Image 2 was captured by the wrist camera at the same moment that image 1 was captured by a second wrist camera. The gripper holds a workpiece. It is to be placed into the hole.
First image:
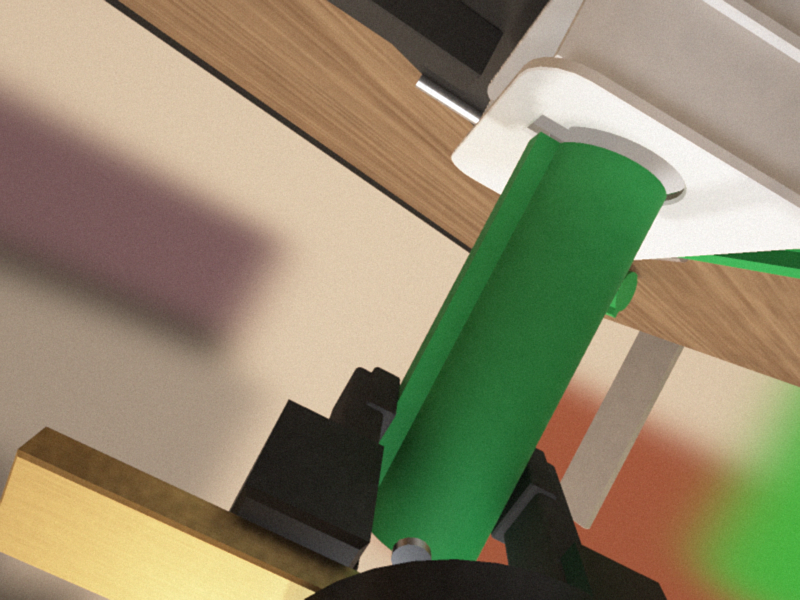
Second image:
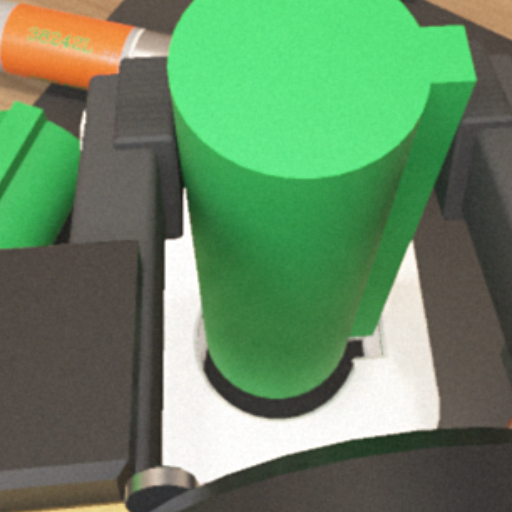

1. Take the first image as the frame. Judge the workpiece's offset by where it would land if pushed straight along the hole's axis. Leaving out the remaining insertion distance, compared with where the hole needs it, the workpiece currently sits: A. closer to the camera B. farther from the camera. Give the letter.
B

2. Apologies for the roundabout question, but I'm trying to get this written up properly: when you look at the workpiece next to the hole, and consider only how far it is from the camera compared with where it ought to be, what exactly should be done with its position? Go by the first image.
Move it closer to the camera
